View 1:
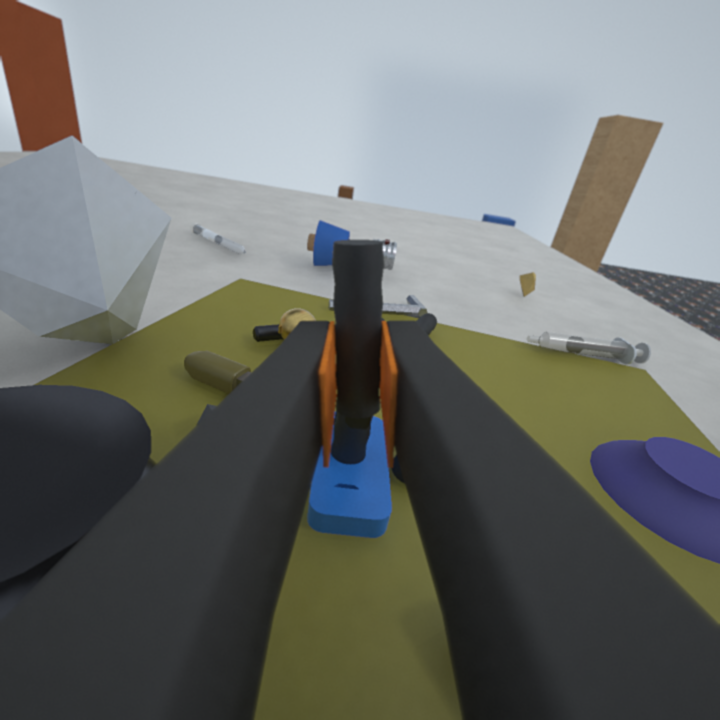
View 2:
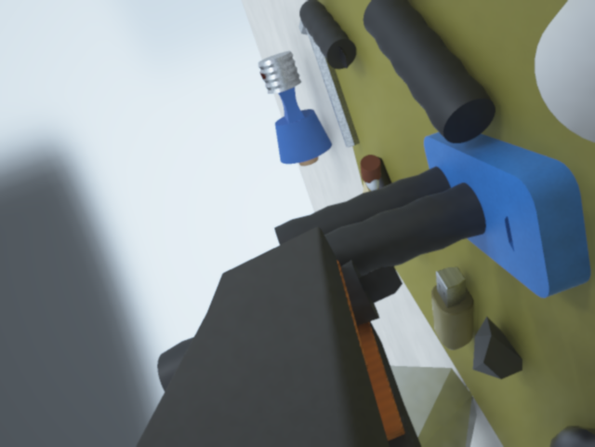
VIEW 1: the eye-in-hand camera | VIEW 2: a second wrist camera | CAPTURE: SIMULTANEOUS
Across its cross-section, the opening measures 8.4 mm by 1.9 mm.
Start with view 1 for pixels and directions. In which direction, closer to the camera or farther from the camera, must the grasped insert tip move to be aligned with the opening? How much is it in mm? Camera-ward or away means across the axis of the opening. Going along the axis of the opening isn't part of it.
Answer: 0 mm
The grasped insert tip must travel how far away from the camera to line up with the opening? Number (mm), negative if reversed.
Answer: 0
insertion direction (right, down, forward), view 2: [0.94, -0.34, 0.02]
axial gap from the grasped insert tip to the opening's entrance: 25 mm
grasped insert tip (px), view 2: [397, 273]
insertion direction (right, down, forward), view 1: [-0.15, 0.86, 0.48]
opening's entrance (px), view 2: [509, 233]
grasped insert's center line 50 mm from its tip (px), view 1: [358, 258]
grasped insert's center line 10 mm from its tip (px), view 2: [354, 294]
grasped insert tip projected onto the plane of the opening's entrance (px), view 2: [509, 232]
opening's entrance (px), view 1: [346, 486]
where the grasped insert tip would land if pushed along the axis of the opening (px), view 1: [347, 486]
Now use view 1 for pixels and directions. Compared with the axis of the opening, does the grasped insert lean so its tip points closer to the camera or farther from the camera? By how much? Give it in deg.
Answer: closer, 5 degrees
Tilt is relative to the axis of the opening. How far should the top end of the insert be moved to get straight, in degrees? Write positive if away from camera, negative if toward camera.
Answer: -5°
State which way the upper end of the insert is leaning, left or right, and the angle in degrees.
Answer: Left, 9 degrees
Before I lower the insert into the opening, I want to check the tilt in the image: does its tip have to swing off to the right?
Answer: No
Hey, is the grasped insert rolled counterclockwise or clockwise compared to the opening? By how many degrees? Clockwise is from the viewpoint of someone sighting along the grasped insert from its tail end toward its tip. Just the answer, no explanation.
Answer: clockwise, 9 degrees
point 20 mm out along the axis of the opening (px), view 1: [355, 439]
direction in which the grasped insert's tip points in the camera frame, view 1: [0.00, 0.92, 0.40]
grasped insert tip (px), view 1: [358, 428]
